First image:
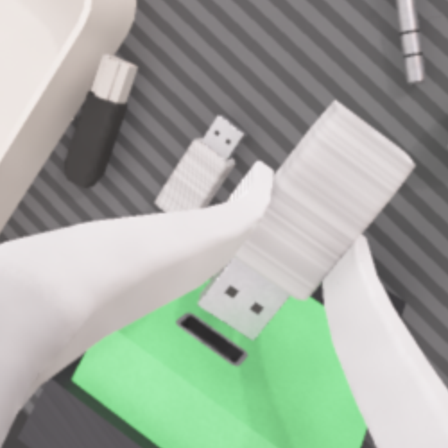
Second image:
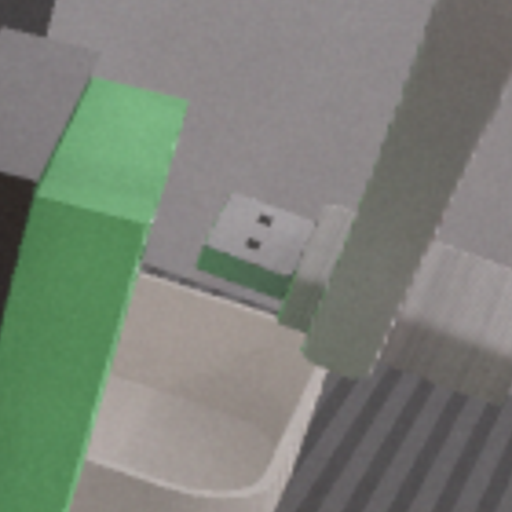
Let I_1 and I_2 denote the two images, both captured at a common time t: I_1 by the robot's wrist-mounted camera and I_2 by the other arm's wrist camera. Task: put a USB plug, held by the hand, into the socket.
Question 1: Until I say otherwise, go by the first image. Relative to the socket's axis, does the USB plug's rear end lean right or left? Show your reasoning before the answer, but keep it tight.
Tip at [226, 317]
30 mm back along its center line: [330, 187]
If it were straight, that would be at [310, 175]
The difference has a component of 23.2 px right
At about 6.04 px/mm, that's 23.2 / 6.04 = 3.8 mm
Its rear end leans asin(3.8 / 30) = 7° that way, so its tip points left
Answer: right

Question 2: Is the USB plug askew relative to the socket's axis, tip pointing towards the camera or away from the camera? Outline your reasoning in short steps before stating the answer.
If it were straight, the USB plug would be seen about 62° from end-on
It's seen about 65° from end-on
Its rear end leans 65 - 62 = 3° away from the camera, so its tip points towards the camera
Answer: towards

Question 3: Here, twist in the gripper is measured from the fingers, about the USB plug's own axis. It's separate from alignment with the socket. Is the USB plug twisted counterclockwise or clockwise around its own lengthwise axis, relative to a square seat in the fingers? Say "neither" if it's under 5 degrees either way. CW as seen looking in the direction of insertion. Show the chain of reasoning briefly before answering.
Across its tip, its midline runs from [198, 299] to [253, 335]
Square in the fingers, that would run from [198, 298] to [253, 336]
So it's rolled about 2° counterclockwise
Answer: neither

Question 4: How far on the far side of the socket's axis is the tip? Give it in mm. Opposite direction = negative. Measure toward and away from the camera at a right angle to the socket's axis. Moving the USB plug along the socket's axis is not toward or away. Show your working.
The first image: tip at [226, 317], socket at [212, 338]
The second image: tip at [212, 229], socket at [145, 245]
Let g be the gap along the axis, d the offset away from the first image's camera, and s the offset to the right in the first image
s ≈ 0.3 mm
In the first image it looks 4.3 mm out along the axis: 0.87 g + 0.5 d = 4.3
In the second image it looks -4.2 mm across the axis (down is positive): 0.86 d + 0.5 s = -4.2
Solving: g = 7.8 mm, d = -5.1 mm
Answer: -5.1

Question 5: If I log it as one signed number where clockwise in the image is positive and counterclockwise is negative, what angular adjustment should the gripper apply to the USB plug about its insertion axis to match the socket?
19°

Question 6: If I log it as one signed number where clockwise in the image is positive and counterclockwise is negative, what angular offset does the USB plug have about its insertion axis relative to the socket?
-19°

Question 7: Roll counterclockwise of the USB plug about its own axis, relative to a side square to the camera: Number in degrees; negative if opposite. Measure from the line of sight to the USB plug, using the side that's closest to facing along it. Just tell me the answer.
+14

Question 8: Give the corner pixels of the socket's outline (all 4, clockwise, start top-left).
[178, 323], [190, 314], [244, 353], [234, 364]

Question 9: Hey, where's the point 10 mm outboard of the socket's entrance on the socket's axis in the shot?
[237, 296]

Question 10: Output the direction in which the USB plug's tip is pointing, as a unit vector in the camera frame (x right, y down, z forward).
[-0.60, 0.77, 0.22]

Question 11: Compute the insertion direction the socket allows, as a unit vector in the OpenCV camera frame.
[-0.49, 0.83, 0.26]

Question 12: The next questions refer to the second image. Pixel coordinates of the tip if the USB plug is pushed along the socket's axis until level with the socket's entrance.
[154, 214]

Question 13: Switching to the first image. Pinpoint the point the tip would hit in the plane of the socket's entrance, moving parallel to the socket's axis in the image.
[205, 351]

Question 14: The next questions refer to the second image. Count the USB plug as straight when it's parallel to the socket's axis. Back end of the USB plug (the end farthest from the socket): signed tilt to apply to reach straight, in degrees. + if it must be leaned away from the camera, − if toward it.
5°

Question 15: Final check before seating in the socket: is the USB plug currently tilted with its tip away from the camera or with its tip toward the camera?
It is tilted with its tip 5° away from the camera.

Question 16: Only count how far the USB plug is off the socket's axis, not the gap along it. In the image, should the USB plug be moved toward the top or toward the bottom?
Bottom

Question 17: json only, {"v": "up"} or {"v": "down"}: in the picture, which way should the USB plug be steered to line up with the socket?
{"v": "down"}
